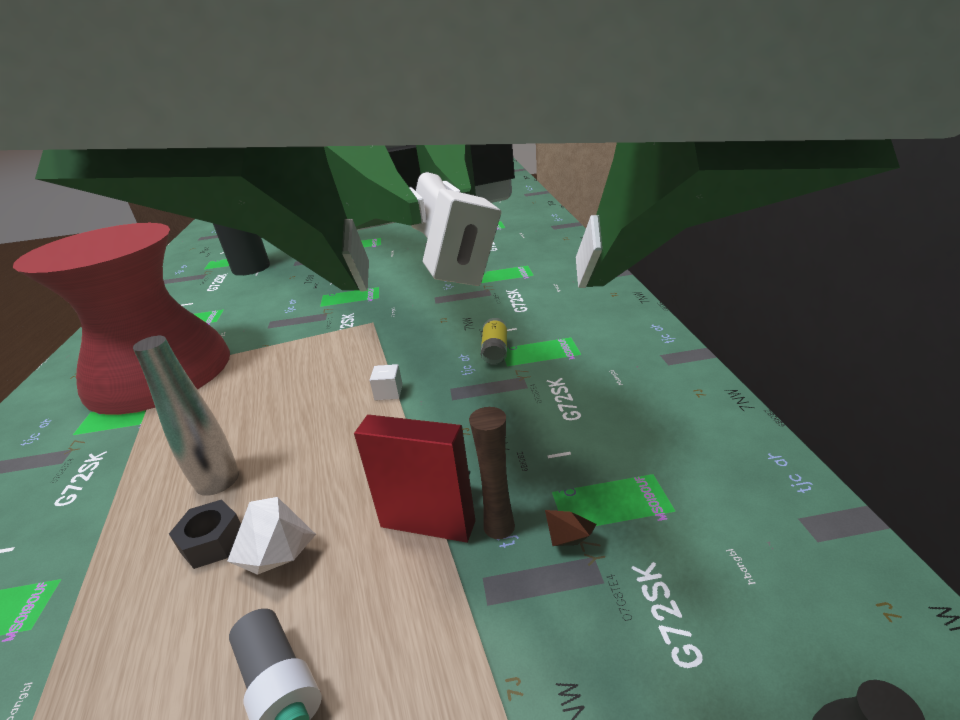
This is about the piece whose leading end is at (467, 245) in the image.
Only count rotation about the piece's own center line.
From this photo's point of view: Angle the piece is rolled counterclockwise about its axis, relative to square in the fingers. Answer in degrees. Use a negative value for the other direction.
-23
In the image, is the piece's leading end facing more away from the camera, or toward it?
Toward
